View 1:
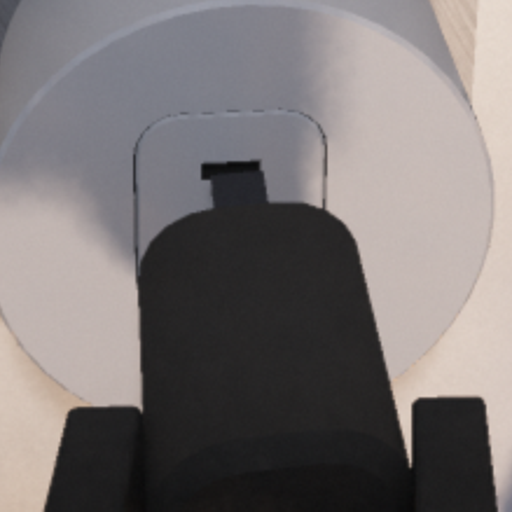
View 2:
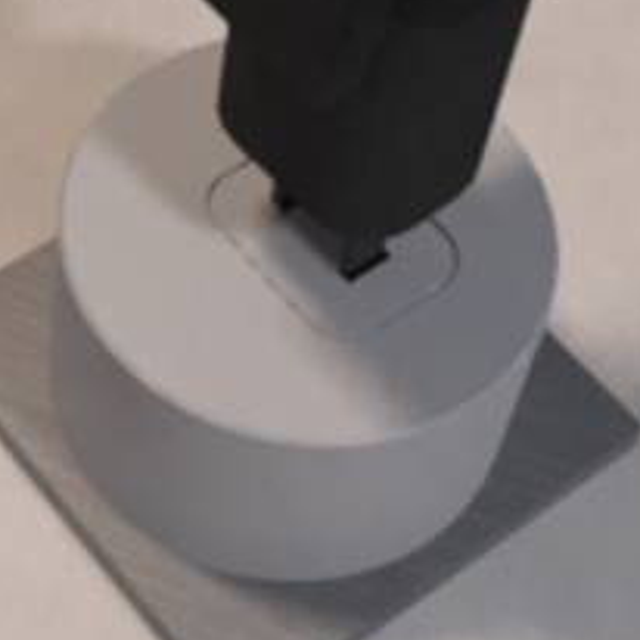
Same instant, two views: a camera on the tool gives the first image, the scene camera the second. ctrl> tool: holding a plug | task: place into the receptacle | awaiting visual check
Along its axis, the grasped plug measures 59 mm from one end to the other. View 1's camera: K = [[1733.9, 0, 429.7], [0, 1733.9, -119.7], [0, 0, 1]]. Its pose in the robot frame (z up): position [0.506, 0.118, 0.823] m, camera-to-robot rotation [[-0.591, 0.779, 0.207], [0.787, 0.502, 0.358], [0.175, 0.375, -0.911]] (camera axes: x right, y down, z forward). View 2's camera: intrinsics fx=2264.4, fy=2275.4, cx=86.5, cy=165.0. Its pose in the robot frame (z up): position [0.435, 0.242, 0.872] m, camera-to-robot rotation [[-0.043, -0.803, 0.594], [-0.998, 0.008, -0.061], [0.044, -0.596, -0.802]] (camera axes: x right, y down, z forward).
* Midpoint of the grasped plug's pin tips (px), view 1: x=239, y=221
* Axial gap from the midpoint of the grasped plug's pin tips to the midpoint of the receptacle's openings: 1 mm
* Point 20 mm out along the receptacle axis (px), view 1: x=243, y=314
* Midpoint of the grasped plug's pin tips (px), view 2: x=326, y=226
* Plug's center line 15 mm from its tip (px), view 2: x=342, y=153
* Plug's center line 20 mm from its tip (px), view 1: x=252, y=321

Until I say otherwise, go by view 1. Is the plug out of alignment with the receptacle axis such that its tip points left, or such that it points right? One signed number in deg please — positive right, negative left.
0.0

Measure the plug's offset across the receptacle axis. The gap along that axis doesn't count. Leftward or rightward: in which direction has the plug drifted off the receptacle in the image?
Rightward

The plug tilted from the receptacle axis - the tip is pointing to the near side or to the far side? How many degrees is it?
0.0 degrees

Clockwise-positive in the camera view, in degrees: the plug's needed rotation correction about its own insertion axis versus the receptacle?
2.7°

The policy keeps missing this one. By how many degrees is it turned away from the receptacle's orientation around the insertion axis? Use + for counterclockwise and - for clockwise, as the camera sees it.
2.7°
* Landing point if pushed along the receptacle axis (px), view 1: x=238, y=216
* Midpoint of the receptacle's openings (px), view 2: x=331, y=229
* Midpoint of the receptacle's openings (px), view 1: x=231, y=215
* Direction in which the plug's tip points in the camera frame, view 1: [-0.17, -0.37, 0.91]

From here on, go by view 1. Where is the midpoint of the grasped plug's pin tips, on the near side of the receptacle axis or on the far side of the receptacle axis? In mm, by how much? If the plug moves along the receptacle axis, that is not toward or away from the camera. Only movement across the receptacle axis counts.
0 mm
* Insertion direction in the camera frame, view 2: [-0.04, 0.60, 0.80]
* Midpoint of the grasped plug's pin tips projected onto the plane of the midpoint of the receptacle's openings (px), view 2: x=325, y=231
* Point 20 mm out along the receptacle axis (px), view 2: x=354, y=131
